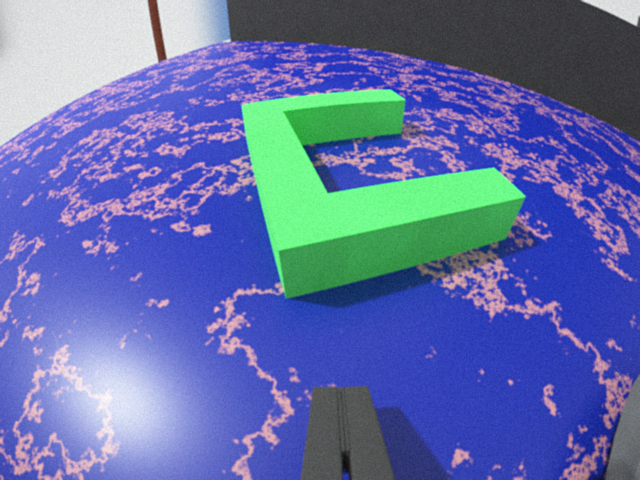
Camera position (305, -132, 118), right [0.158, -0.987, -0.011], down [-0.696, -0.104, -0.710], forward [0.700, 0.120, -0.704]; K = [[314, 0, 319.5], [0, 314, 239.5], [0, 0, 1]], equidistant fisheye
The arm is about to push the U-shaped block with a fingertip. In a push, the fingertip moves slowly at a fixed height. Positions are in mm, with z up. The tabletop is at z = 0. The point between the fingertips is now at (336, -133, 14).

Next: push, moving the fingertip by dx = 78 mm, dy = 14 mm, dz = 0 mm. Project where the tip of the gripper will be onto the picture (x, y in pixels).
(331, 232)

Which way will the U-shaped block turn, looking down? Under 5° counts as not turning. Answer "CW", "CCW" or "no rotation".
no rotation

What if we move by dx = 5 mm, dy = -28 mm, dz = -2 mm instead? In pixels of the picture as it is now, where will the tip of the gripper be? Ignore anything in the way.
(420, 393)

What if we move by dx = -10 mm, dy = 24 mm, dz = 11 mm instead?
(255, 407)
